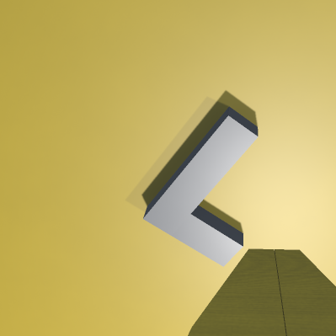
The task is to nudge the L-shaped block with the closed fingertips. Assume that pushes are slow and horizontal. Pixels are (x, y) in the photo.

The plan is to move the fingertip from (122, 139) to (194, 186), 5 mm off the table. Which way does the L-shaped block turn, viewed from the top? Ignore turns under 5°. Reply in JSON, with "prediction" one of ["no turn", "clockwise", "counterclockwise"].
{"prediction": "no turn"}
